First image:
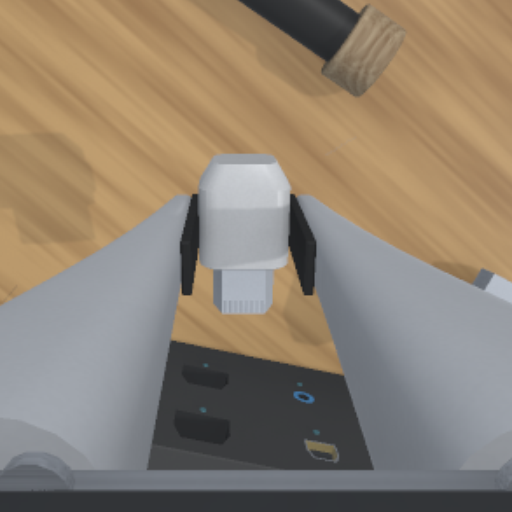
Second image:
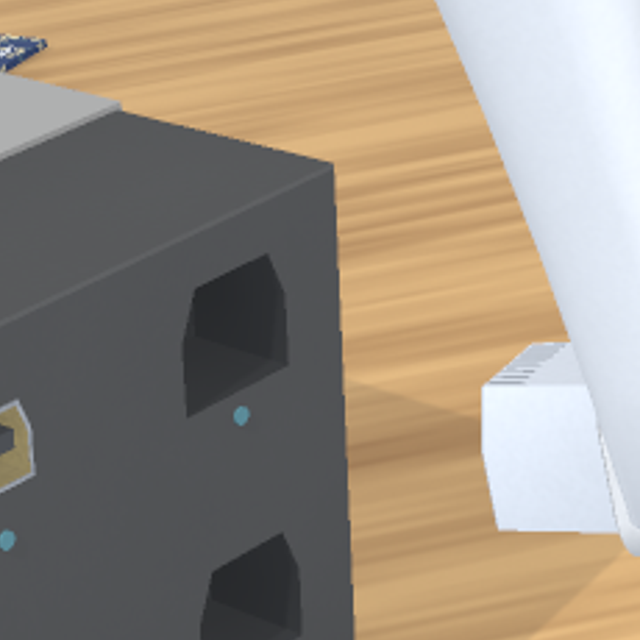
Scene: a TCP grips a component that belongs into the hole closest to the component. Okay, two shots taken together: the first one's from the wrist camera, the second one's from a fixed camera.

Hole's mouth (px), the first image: (202,427)
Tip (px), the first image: (242,302)
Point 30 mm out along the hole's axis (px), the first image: (224,328)
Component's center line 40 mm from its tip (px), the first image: (244,158)
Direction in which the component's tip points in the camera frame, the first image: [0.00, 0.95, 0.32]
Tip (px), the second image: (518,430)
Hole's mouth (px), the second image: (234,331)
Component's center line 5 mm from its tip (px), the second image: (566,430)
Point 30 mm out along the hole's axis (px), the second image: (466,401)
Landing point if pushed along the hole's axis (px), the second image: (214,337)
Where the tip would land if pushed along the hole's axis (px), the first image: (213,430)

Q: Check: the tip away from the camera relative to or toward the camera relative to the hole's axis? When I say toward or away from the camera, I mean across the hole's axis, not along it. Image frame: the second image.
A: Toward

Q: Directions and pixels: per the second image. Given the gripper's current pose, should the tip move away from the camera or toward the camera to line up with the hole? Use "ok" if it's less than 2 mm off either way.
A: Away

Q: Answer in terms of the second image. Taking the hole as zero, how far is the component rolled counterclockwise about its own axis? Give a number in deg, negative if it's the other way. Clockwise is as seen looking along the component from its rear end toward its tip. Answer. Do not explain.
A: 0

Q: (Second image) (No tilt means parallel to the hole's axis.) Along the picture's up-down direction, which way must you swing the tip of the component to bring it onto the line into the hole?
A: Upward

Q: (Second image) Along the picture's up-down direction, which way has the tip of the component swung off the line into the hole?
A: Downward

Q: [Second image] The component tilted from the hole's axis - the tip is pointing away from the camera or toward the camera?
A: Toward

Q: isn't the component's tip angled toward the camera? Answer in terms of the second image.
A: yes

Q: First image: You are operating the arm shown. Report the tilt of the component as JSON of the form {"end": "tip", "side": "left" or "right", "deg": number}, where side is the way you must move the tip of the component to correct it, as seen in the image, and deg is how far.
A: {"end": "tip", "side": "left", "deg": 11}
